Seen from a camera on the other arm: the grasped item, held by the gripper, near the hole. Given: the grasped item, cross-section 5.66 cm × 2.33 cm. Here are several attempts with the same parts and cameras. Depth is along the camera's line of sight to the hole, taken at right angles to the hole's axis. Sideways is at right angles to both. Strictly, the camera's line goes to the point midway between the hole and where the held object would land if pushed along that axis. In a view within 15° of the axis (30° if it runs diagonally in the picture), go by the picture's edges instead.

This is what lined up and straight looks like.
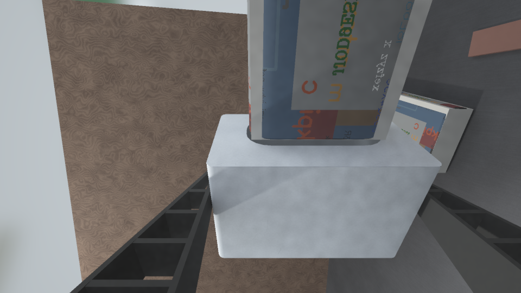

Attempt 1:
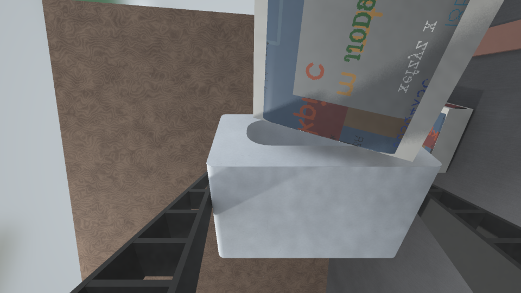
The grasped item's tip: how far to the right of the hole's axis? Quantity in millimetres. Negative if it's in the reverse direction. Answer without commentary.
6.4

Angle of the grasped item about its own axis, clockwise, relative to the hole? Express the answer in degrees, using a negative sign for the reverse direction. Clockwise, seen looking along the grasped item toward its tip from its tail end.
28

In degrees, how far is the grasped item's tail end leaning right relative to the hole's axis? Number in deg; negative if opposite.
3
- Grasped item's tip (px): (328, 122)
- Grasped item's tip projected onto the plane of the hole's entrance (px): (324, 146)

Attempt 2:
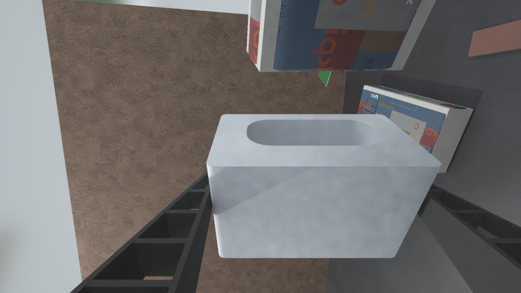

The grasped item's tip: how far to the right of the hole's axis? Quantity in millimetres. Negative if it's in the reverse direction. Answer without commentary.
0.1

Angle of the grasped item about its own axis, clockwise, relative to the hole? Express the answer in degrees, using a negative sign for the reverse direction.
-14

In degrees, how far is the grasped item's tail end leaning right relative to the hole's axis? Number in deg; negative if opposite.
6
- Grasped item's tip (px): (321, 60)
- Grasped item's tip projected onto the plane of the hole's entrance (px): (311, 131)

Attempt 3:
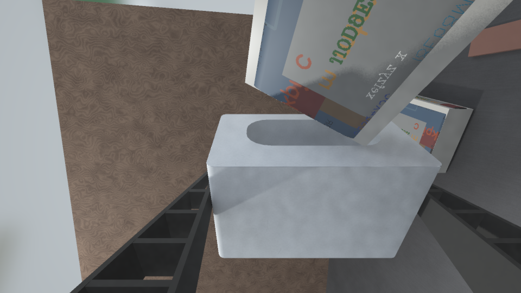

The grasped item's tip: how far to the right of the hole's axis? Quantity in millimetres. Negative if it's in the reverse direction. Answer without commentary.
-2.1

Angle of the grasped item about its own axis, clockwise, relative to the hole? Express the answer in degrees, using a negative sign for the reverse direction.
29

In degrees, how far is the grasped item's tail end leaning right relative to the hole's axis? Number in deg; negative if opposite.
14
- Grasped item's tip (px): (311, 97)
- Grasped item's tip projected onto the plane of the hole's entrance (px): (307, 128)

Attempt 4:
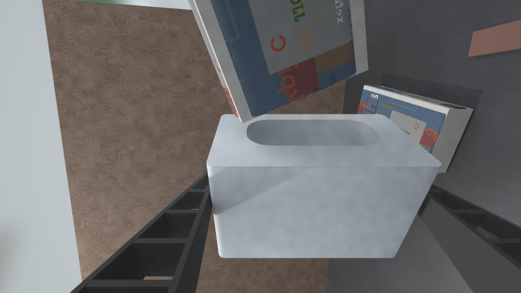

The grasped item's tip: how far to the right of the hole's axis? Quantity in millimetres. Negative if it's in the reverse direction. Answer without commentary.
-9.3

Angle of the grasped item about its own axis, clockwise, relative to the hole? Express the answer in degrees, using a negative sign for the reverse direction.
-17

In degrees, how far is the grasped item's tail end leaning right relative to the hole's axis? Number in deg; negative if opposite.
-18
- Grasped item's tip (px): (294, 90)
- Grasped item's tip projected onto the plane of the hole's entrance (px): (291, 126)

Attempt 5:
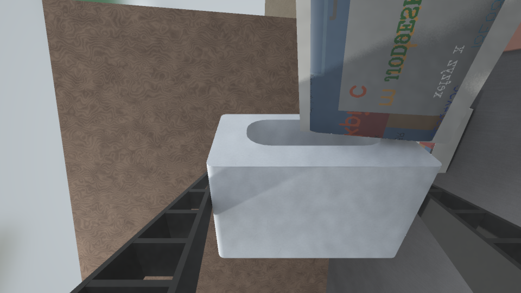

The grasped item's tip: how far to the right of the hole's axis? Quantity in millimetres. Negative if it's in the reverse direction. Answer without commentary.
21.9

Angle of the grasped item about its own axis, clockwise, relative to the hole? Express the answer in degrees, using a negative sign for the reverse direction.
19

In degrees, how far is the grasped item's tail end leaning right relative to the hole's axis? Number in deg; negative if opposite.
-4
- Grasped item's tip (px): (365, 120)
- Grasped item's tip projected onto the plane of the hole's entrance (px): (363, 130)

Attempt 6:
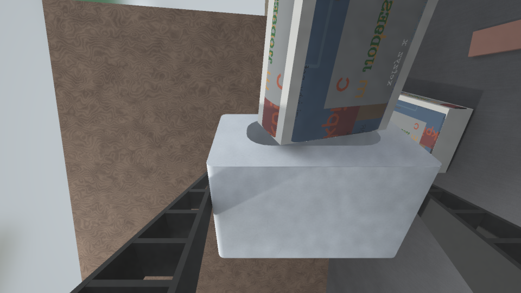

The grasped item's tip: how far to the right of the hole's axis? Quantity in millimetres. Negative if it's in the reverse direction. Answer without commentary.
4.3

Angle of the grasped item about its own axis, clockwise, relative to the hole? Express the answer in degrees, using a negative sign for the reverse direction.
-23

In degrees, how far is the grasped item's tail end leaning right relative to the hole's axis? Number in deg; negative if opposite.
4
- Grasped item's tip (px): (322, 125)
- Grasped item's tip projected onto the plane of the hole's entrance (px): (321, 131)

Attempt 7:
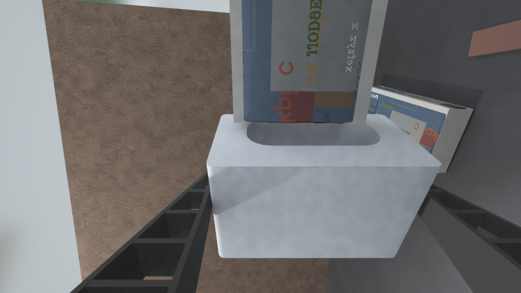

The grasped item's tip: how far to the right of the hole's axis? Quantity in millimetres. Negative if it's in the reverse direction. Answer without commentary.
-8.3

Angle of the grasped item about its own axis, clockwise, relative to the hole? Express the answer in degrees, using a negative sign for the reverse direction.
2

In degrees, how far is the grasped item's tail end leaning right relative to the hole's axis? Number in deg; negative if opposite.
-2
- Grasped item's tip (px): (294, 117)
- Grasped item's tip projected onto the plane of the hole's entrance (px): (293, 125)
